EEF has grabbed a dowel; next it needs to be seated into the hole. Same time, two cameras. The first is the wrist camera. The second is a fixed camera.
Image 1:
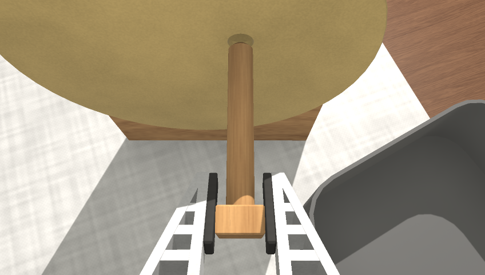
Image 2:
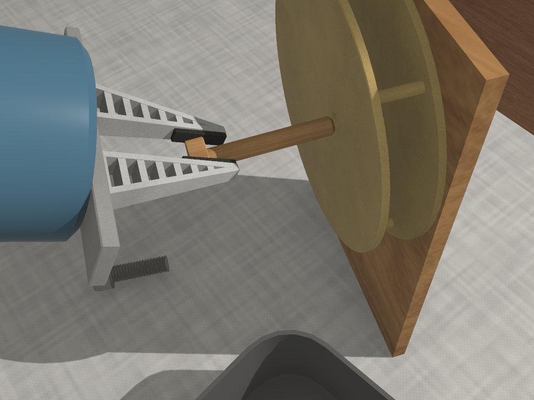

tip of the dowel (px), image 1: (240, 46)
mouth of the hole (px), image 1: (240, 41)
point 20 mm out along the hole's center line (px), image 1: (240, 91)
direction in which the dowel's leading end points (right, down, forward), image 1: [0.00, -0.94, 0.35]
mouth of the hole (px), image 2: (335, 122)
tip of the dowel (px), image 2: (332, 124)
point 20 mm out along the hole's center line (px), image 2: (293, 133)
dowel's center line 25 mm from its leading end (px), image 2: (279, 139)
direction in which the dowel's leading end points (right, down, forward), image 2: [0.95, -0.27, 0.14]
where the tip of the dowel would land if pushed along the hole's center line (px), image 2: (335, 124)
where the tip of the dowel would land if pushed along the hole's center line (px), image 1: (240, 43)

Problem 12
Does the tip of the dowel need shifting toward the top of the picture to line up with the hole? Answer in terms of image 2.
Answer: yes

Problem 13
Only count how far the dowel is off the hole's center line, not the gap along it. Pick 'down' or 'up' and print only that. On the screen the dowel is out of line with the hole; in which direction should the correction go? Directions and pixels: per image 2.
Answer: up

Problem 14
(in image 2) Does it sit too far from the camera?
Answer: Yes.

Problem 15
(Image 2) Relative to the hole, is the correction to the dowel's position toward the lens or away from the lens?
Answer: Toward the lens

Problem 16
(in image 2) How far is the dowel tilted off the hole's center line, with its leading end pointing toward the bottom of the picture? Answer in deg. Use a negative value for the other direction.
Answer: -1
